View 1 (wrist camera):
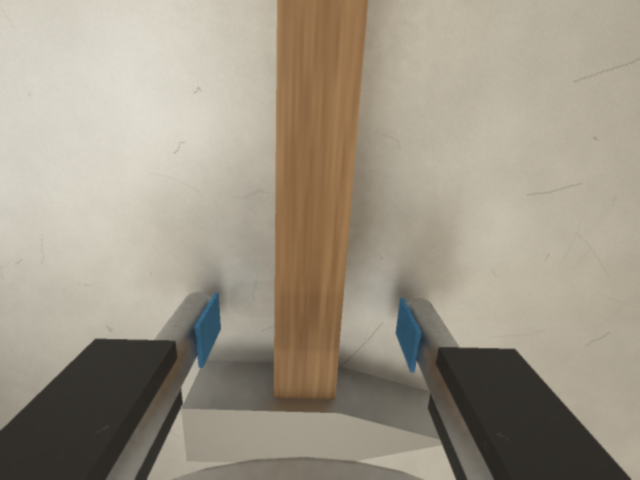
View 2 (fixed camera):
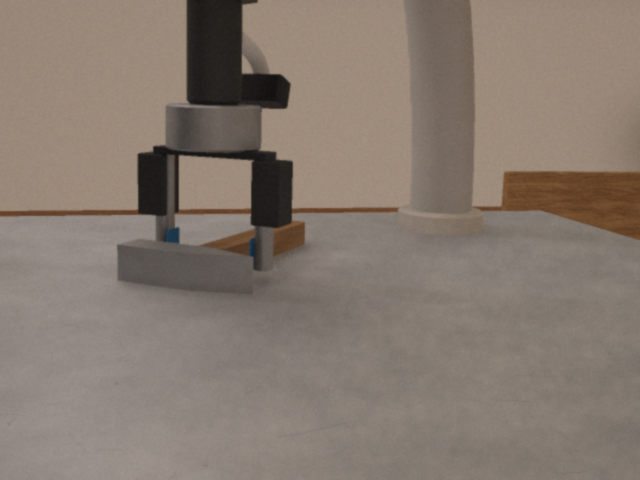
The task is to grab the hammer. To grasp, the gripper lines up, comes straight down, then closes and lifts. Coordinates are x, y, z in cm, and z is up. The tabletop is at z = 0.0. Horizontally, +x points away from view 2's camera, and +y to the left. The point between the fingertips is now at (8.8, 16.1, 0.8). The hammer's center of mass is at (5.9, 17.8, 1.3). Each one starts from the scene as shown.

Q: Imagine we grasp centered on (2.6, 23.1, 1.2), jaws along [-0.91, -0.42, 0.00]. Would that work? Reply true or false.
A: false

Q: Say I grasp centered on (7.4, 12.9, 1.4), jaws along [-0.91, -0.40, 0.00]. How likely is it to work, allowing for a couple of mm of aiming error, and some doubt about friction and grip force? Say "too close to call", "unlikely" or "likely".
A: unlikely

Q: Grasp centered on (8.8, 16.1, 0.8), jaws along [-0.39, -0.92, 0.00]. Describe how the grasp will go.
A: It's held firmly, and lifts cleanly.
